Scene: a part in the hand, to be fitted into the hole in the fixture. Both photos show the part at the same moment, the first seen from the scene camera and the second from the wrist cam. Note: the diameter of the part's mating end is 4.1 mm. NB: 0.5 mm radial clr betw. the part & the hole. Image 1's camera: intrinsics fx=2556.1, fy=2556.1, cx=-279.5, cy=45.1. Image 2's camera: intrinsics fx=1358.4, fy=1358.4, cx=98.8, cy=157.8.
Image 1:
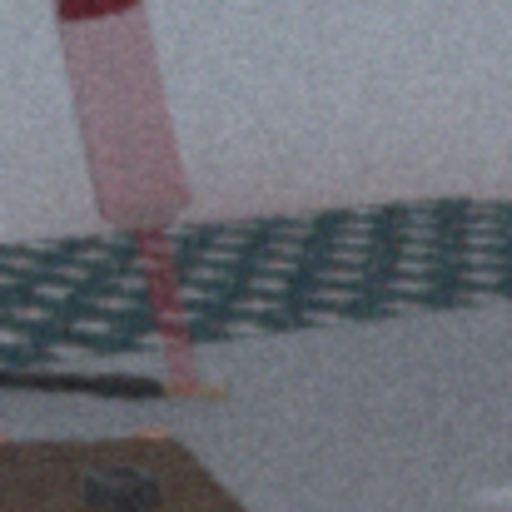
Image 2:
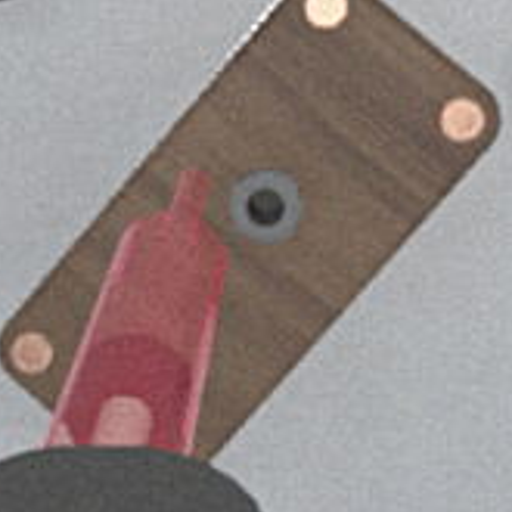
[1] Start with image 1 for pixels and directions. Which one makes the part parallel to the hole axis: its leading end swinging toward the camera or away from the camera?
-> away

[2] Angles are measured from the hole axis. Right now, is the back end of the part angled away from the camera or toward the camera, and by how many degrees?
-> Away from the camera, 13 degrees

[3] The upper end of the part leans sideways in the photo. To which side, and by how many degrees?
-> Left, 12°

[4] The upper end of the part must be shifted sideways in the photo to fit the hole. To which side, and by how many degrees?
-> Right, 12°

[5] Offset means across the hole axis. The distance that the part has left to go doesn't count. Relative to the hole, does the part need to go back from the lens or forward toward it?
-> Forward toward the lens, 3.9 mm.

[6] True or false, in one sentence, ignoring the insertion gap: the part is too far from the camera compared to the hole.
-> True, it is too far from the camera.

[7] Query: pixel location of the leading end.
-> [187, 395]

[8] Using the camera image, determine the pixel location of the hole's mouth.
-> [120, 473]

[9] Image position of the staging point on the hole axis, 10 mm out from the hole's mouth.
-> [118, 396]

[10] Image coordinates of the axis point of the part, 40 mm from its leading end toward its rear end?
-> [119, 98]

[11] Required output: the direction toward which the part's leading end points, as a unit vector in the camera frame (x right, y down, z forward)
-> [0.19, 0.96, -0.20]

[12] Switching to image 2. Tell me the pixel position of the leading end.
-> [195, 178]

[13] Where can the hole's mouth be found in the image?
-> [265, 207]

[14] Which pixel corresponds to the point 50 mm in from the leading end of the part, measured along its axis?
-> [138, 374]

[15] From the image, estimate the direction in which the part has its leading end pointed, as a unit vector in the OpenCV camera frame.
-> [0.17, -0.35, 0.92]

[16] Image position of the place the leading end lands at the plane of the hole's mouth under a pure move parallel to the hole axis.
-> [199, 173]

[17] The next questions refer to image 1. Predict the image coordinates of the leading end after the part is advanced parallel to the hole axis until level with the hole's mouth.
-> [189, 467]

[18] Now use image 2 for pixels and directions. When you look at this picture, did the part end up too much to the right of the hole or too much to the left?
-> left

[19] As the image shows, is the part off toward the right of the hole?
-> No
